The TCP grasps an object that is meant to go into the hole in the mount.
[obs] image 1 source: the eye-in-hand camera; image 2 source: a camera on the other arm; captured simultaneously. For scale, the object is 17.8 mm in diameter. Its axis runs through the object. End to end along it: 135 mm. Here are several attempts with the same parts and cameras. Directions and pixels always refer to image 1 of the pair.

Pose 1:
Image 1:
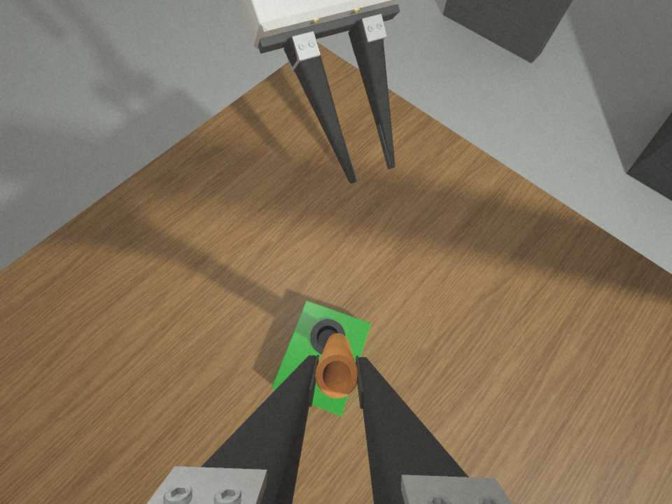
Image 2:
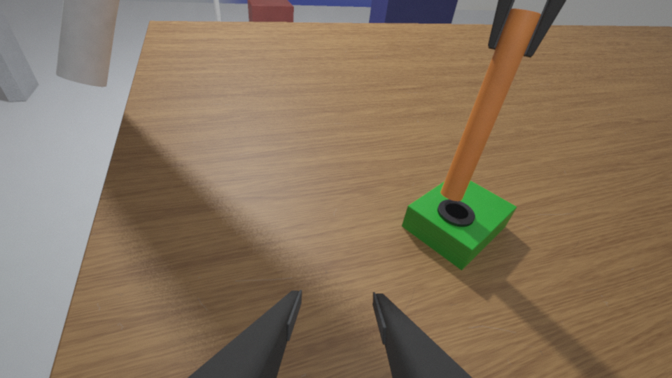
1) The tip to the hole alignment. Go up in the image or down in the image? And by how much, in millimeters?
7.1 mm up
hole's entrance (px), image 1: (327, 336)
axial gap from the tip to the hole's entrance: 7.7 mm

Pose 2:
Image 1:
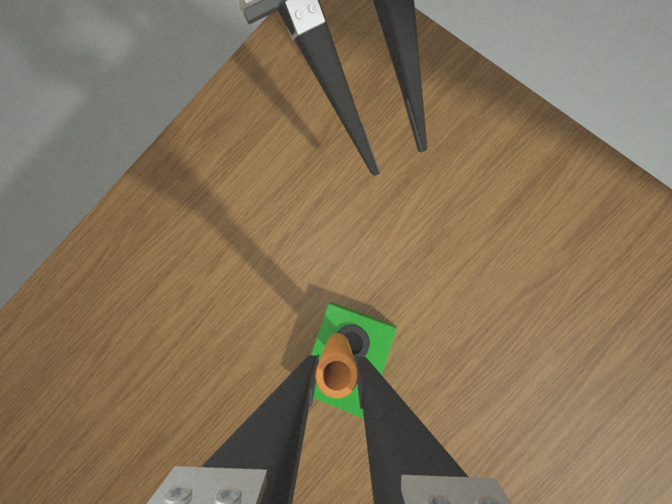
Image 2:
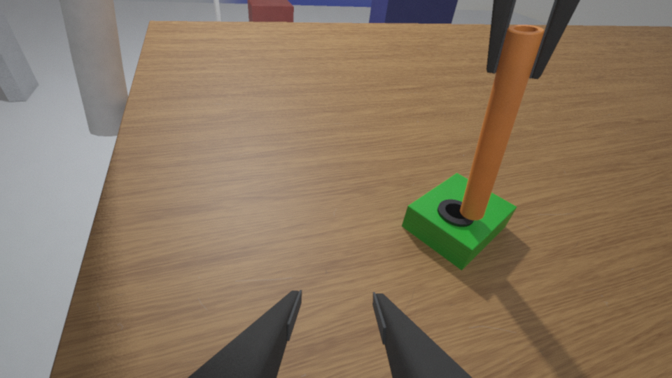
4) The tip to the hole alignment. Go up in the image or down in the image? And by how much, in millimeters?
0.4 mm up
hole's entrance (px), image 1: (351, 343)
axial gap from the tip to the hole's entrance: 3.9 mm

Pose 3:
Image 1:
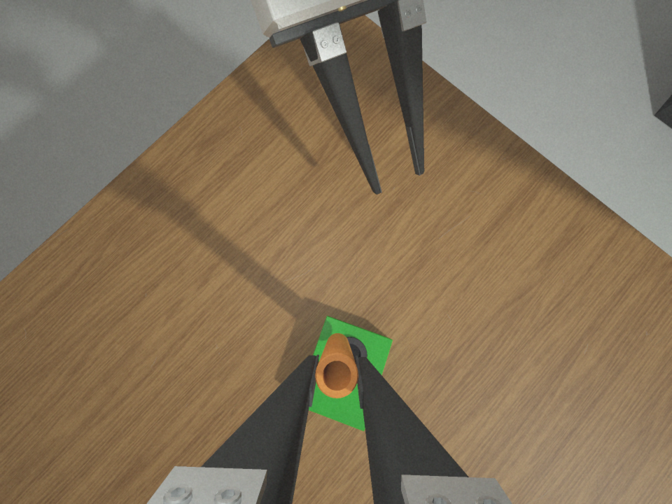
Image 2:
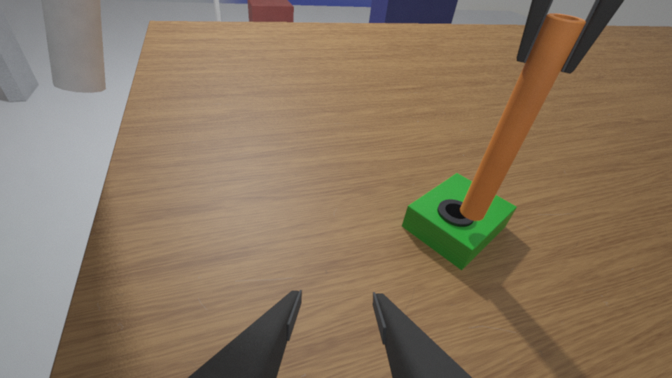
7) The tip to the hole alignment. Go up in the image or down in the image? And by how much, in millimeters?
9.7 mm down
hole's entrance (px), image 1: (349, 355)
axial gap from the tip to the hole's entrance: 11.3 mm

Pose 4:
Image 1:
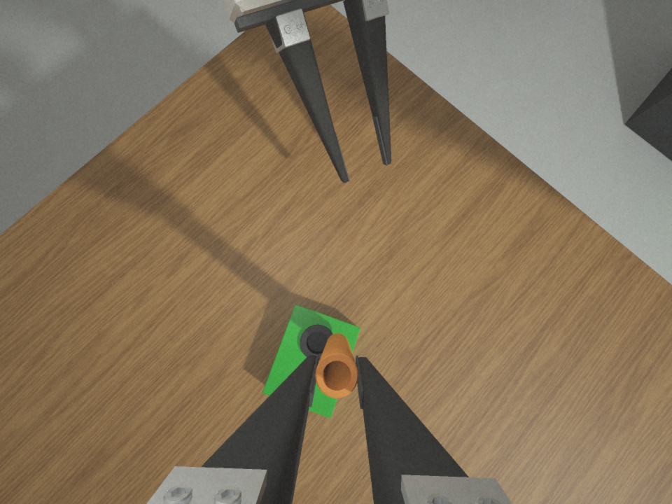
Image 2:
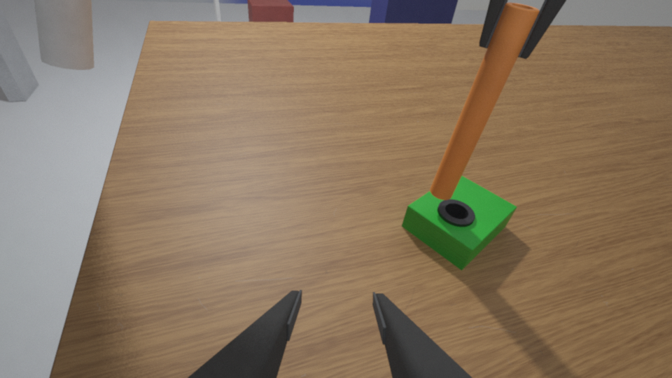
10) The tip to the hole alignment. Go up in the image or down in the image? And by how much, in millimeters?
0.6 mm up
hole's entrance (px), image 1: (317, 342)
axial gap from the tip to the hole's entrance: 11.2 mm
